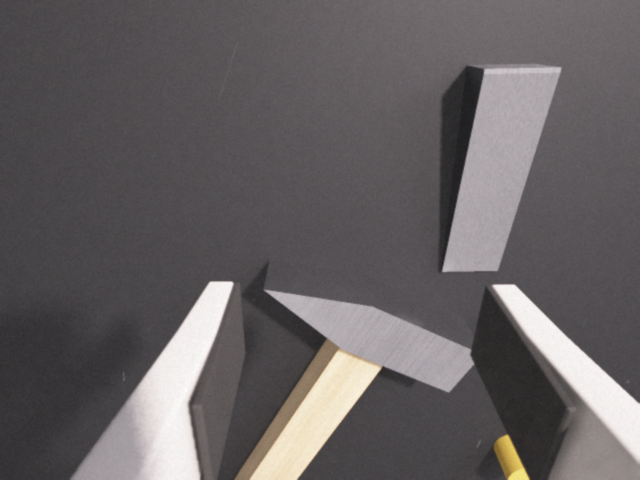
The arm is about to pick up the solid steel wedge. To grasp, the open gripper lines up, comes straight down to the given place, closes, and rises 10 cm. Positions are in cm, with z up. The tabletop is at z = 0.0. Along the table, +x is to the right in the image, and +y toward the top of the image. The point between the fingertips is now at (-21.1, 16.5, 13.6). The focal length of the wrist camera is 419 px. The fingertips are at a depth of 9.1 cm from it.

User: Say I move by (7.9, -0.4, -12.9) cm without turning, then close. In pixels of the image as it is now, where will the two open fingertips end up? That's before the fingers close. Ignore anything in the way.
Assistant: (444, 165) and (546, 167)

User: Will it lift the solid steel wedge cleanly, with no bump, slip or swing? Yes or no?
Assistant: Yes
